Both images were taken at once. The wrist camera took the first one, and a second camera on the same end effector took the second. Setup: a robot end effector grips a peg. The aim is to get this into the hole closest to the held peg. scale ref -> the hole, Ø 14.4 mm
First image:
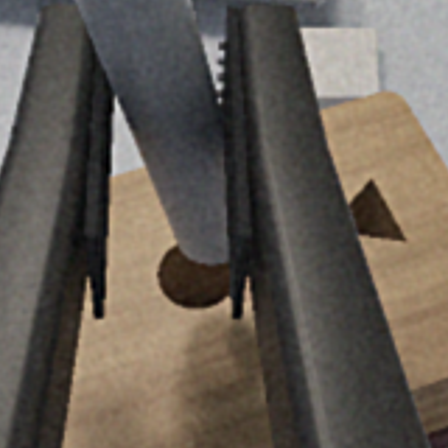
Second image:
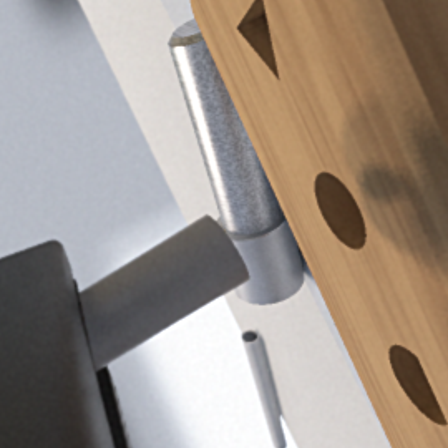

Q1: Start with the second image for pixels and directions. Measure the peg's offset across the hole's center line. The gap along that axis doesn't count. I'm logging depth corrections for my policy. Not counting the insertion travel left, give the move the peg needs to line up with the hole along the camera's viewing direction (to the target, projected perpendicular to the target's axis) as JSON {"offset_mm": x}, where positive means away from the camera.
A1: {"offset_mm": 4.9}
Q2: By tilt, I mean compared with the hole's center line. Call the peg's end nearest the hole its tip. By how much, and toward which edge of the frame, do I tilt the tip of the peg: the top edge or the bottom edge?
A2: 7° toward the bottom edge
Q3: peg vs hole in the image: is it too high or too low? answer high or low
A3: high
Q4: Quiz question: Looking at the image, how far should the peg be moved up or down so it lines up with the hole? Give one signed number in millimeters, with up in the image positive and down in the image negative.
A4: -2.3 mm
